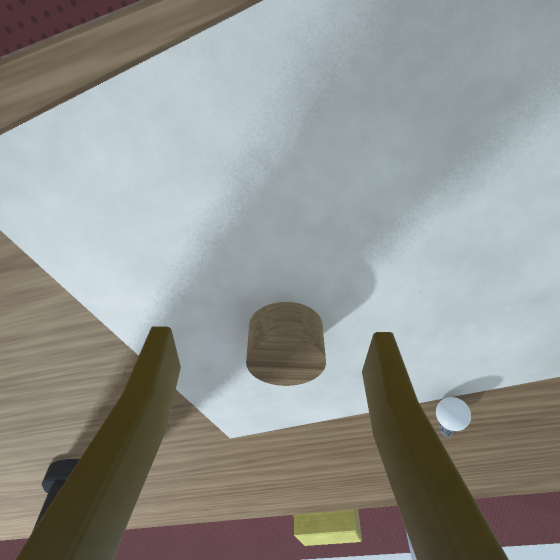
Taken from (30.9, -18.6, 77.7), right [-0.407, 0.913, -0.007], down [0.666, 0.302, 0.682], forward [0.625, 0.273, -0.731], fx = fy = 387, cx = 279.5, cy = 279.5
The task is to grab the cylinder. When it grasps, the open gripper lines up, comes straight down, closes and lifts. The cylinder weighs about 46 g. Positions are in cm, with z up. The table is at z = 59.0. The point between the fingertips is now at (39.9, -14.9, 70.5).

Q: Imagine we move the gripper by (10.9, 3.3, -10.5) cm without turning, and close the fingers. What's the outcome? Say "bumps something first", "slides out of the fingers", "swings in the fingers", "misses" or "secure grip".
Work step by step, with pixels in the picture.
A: Open fingertips: (215, 324) and (298, 326)
Their height above the table: 1.0 cm
Way in: a finger hits the cylinder at (306, 363).
Answer: bumps something first

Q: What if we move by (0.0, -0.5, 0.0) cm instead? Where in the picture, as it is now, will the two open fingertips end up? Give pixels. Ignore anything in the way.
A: (161, 345) and (354, 350)

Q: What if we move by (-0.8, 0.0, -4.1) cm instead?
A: (204, 247) and (362, 251)
